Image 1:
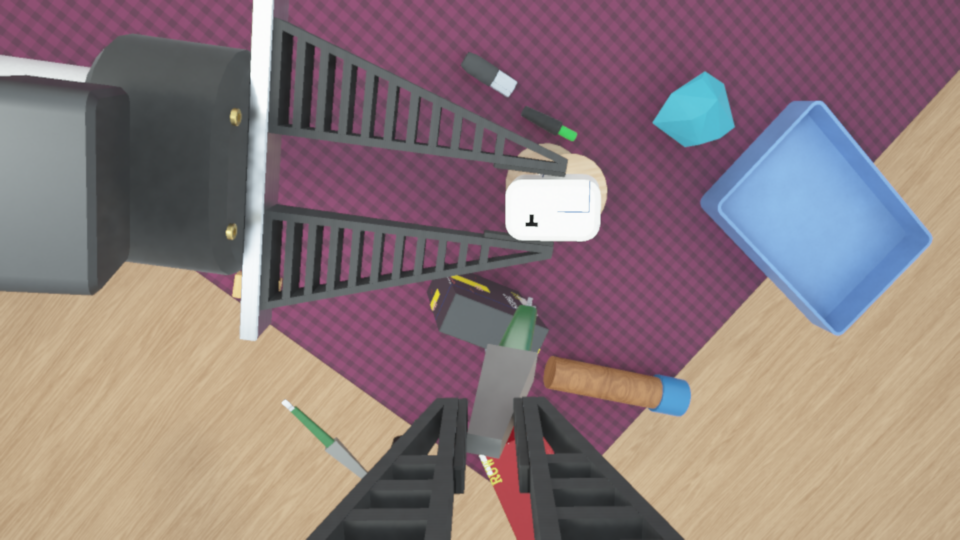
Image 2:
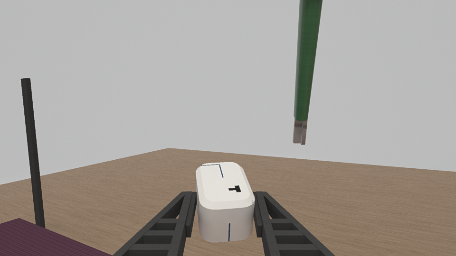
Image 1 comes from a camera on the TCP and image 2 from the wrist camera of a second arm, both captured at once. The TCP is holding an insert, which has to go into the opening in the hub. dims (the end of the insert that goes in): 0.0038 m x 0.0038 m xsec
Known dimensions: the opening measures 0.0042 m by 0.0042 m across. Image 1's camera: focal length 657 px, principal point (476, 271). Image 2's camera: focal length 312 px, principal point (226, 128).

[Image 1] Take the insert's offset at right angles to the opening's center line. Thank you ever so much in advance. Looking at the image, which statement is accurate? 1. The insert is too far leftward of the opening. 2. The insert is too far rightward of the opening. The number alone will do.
2
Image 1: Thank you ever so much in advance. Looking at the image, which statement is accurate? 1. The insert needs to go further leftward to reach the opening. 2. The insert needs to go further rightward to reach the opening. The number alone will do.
1
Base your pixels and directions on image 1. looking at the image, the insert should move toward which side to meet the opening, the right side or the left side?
the left side
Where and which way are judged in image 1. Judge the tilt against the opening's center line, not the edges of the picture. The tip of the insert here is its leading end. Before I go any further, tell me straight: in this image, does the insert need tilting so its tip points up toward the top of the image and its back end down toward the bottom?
Yes
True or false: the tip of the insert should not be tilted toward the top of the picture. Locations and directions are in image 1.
False
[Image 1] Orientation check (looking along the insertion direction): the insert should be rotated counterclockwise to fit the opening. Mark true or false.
True
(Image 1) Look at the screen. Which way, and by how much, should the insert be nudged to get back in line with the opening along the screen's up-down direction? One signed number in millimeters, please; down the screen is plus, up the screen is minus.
-22.2 mm
